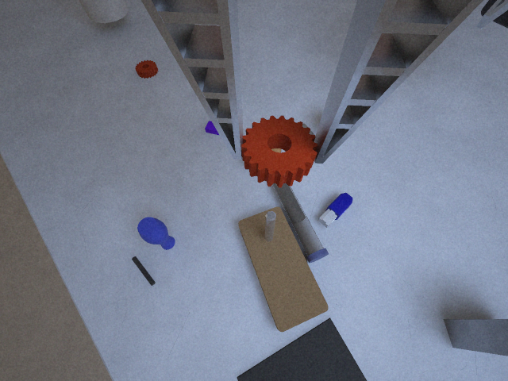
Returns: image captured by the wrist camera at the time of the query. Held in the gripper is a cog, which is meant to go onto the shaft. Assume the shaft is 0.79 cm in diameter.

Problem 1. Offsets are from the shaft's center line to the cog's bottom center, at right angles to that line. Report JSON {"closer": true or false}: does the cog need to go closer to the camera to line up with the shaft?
{"closer": false}
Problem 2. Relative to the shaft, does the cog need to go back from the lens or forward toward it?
Back from the lens, 4.2 mm.
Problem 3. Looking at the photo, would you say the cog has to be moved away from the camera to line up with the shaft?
Yes
